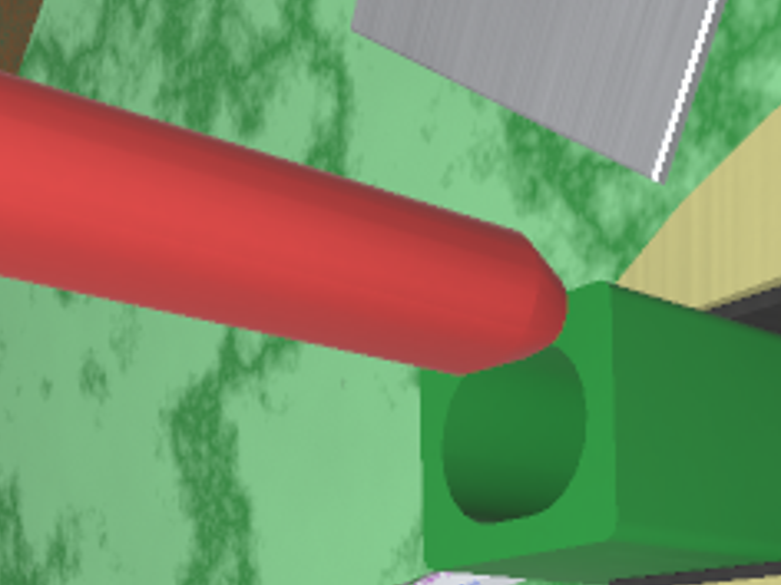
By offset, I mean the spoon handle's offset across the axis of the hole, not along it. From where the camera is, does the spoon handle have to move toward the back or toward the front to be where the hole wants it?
back

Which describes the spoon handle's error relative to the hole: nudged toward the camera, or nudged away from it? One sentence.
It's nudged toward the camera.

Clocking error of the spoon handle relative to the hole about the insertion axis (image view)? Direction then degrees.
CCW 6 deg

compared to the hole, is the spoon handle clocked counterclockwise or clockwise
counterclockwise

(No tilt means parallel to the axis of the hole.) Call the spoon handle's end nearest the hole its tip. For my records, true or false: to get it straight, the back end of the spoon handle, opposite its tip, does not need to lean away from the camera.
True

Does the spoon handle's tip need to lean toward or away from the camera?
It needs to lean away from the camera.

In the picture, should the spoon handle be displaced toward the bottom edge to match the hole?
Yes
